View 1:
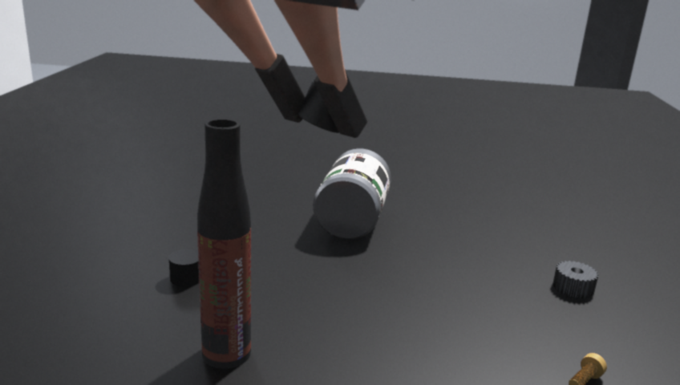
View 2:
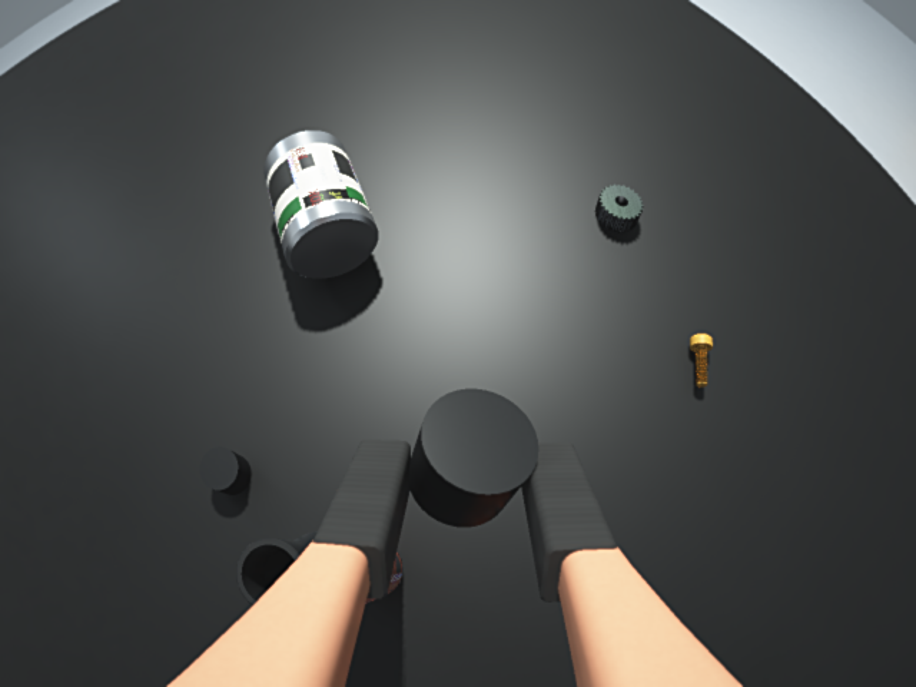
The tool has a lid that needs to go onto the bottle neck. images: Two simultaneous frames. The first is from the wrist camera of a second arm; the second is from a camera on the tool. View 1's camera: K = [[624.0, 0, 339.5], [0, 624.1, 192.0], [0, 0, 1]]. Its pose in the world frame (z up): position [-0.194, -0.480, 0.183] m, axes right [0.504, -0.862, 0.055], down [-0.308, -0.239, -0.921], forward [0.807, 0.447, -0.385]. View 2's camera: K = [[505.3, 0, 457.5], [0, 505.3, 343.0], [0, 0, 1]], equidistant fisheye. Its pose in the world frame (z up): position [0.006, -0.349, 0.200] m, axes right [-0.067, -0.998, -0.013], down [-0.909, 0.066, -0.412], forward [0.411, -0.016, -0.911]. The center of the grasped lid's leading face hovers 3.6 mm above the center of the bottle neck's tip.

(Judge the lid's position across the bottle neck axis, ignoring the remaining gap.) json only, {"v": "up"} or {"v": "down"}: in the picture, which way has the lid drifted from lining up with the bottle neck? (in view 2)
{"v": "up"}

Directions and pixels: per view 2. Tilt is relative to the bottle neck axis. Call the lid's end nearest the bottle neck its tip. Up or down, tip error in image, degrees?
Down 16.2°

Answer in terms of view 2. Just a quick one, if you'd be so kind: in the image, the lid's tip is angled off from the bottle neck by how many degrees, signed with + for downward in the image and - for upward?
+16.2°

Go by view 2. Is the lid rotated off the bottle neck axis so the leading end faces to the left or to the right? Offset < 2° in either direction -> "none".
left

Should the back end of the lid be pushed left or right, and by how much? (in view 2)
Left, 13.7°
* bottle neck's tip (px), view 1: (222, 123)
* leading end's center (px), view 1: (319, 123)
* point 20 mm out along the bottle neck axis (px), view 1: (221, 76)
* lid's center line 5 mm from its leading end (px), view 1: (324, 112)
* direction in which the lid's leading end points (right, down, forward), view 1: [-0.40, 0.88, 0.26]
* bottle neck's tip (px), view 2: (269, 575)
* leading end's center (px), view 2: (459, 478)
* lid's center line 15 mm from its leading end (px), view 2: (481, 438)
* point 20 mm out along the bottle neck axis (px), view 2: (224, 576)
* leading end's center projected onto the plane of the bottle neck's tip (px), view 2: (459, 481)
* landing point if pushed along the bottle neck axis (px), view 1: (318, 131)

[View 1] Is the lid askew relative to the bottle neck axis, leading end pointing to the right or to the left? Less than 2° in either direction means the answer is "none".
left

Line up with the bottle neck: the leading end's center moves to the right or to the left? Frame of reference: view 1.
left

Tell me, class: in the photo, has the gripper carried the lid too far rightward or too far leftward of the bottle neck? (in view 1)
It has carried it too far rightward.
